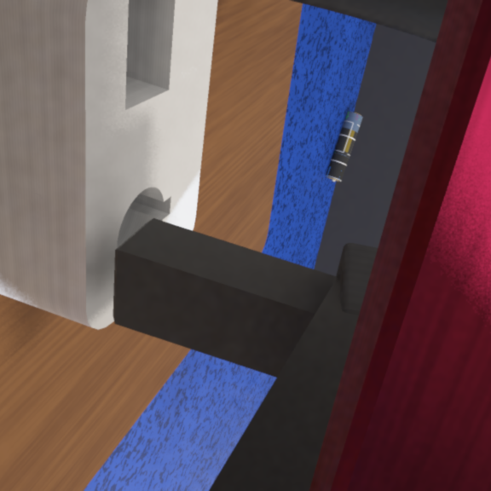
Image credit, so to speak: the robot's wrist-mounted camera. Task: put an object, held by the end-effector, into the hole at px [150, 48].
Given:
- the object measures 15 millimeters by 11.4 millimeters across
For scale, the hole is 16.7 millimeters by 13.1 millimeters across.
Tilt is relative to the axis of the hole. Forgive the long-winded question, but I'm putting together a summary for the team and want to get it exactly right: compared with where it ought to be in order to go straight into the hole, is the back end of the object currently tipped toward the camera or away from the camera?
Away
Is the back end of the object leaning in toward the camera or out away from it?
away
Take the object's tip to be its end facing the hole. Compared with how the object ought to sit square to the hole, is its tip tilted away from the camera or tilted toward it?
Toward it
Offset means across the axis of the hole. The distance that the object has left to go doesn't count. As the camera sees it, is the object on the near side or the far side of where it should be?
the far side
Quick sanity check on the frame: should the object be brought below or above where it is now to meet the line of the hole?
Above
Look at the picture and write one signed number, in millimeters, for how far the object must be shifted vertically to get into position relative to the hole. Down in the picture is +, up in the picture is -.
-35.0 mm
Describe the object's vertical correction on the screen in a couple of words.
Move it up
